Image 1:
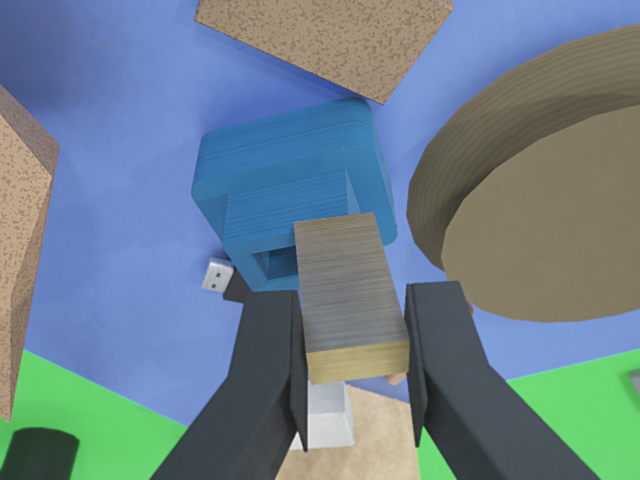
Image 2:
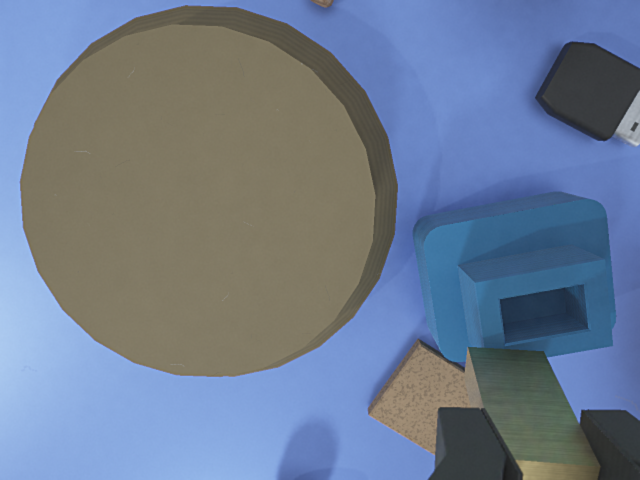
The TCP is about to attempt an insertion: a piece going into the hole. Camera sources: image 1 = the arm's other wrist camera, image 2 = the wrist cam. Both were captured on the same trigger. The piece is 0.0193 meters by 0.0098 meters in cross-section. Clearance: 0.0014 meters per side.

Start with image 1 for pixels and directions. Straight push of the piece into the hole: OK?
No. Swing the piece's back end 5 degrees left and 11 degrees to the far side, pivoting on its tip. Turn it 12 degrees counterclockwise, as seen from its back end. Move the piece 9.5 mm left and 14.1 mm to the far side. Then push it straight in.
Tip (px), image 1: (335, 232)
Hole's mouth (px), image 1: (298, 261)
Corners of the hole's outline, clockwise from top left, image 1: (251, 255), (331, 239), (343, 267), (267, 281)
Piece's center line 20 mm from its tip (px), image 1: (345, 289)
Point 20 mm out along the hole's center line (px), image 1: (297, 326)
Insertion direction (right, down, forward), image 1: [-0.01, -0.77, 0.64]
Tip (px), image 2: (503, 364)
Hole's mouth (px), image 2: (545, 314)
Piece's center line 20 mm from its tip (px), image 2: (520, 414)
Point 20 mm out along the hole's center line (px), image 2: (579, 343)
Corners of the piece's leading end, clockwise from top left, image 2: (467, 346), (543, 351), (538, 382), (464, 377)
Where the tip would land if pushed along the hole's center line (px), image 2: (500, 361)
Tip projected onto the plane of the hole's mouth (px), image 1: (334, 226)
